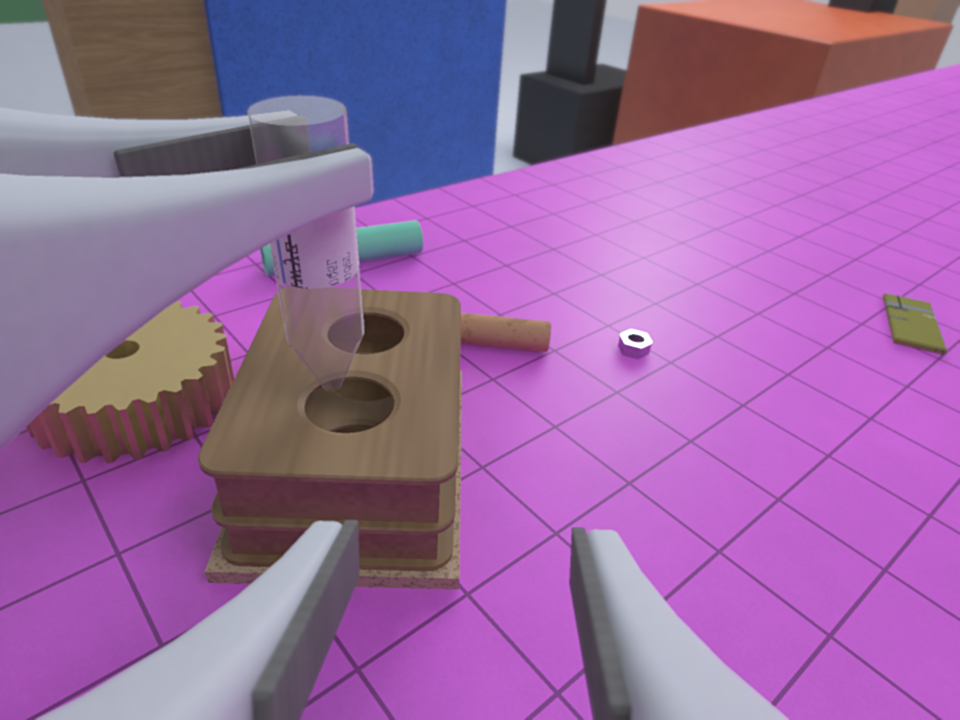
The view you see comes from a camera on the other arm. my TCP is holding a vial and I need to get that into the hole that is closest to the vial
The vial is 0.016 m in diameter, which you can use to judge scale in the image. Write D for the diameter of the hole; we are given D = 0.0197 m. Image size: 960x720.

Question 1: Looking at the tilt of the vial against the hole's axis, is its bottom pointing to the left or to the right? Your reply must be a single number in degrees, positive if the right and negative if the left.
+2
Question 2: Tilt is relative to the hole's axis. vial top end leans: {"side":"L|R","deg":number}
{"side":"L","deg":2}
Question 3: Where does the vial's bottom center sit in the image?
(332, 385)
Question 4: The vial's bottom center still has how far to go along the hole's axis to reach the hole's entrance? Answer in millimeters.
2.1 mm
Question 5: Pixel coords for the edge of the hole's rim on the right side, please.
(394, 396)
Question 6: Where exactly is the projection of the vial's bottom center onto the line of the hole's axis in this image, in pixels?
(349, 393)
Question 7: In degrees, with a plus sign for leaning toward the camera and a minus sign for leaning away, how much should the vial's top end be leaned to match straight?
-2°
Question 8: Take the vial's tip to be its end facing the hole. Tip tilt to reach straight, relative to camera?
2° toward the camera.
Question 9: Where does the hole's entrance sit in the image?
(349, 400)
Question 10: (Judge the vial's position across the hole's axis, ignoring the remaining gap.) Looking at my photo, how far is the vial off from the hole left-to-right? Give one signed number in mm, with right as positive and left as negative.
-3.6 mm
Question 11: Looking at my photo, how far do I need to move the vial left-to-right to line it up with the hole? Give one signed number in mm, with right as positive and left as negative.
+3.6 mm
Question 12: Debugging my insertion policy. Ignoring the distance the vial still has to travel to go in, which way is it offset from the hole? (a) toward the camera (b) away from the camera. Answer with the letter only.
b
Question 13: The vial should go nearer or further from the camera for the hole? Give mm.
Nearer, 3.4 mm.
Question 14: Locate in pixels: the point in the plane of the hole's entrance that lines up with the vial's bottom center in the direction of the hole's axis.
(332, 392)
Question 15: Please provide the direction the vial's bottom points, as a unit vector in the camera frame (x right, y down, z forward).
[-0.04, 0.79, 0.61]
